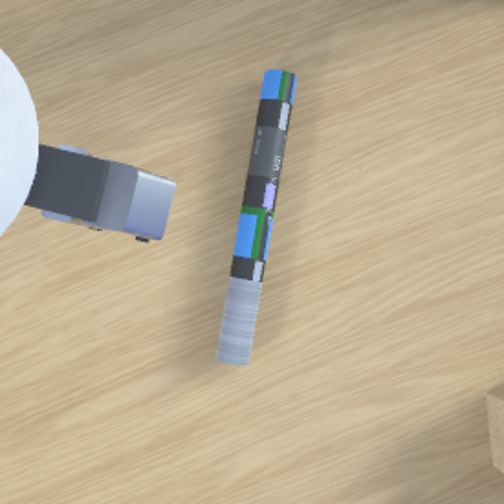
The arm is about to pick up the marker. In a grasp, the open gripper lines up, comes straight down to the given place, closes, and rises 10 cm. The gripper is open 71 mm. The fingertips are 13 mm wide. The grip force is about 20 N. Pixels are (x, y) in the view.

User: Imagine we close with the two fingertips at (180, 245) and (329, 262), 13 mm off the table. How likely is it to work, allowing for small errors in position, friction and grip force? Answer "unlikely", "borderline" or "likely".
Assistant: borderline
